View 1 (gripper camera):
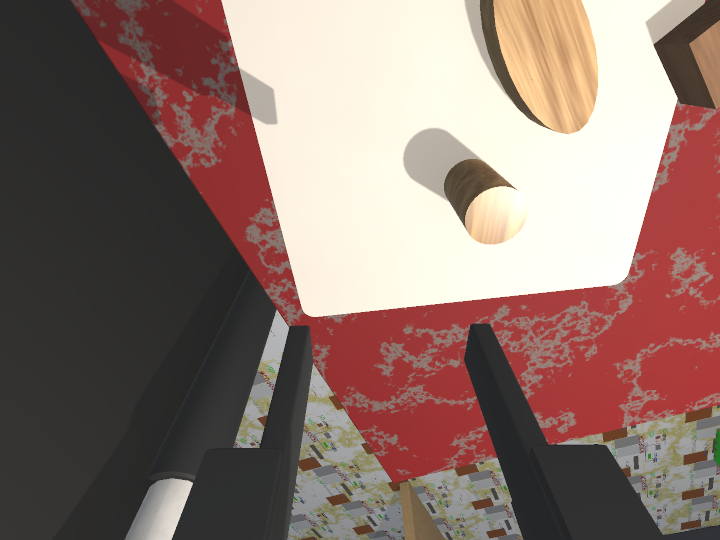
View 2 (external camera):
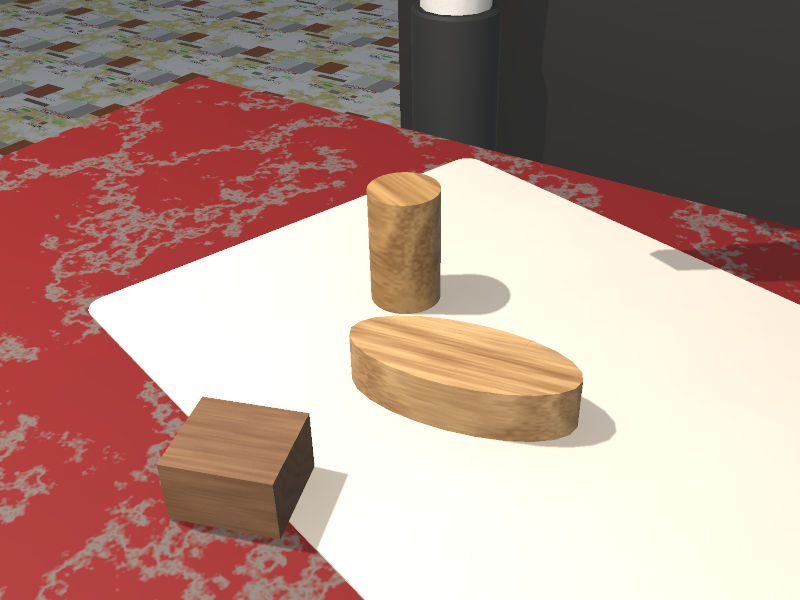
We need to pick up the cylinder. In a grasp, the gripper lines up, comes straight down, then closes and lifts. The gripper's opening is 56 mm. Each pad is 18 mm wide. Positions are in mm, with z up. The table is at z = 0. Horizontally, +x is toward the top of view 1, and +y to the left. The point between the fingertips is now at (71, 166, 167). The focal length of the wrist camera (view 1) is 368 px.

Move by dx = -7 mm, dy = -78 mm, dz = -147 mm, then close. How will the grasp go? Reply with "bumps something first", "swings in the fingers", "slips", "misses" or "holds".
holds

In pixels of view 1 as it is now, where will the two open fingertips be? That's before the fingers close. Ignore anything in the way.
(443, 210) and (520, 209)

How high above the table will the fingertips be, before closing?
20 mm

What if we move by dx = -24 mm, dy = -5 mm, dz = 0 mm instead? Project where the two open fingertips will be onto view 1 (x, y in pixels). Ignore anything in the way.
(329, 387) and (470, 386)

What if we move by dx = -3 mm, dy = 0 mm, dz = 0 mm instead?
(312, 349) and (464, 347)

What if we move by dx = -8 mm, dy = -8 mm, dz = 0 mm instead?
(335, 358) and (483, 356)

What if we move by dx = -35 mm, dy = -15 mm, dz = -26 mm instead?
(354, 359) and (472, 358)

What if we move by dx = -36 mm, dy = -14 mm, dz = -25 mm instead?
(352, 362) and (470, 361)

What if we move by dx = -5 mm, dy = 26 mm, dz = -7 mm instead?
(247, 339) and (392, 337)

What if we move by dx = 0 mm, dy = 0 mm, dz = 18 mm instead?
(306, 380) and (479, 378)

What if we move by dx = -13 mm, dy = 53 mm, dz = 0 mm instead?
(176, 367) and (323, 365)
